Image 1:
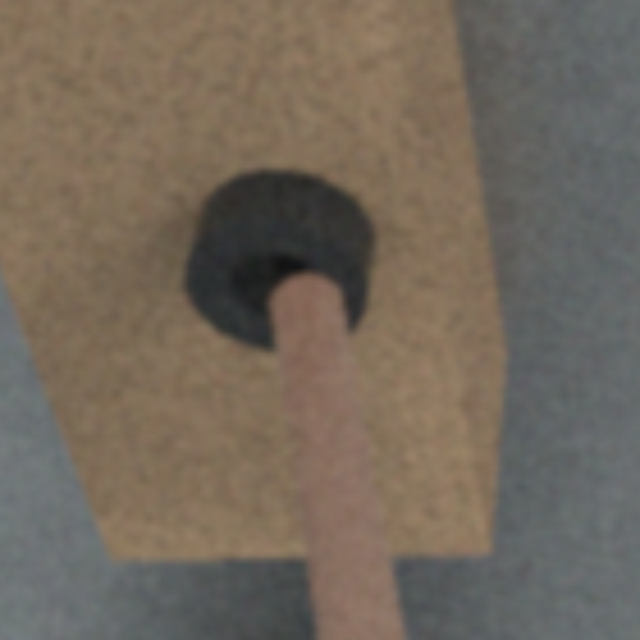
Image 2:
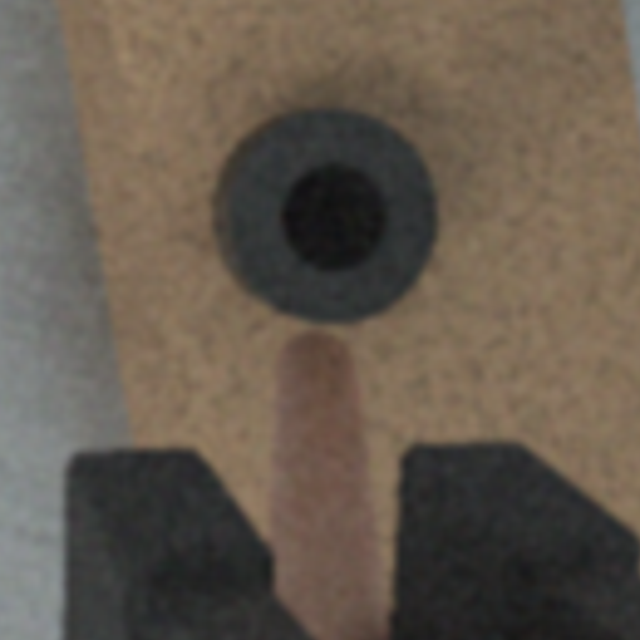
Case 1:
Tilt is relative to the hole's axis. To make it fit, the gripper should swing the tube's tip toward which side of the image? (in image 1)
Right
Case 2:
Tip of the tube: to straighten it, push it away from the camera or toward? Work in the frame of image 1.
Toward
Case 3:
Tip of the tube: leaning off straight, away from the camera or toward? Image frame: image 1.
Away
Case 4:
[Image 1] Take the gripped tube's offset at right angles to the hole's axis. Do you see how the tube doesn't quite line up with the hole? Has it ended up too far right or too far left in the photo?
It's ended up too far right.
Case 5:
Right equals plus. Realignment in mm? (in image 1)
-3.3 mm
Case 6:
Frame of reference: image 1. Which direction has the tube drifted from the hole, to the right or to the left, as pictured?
It has drifted to the right.
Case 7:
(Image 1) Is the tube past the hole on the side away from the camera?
No
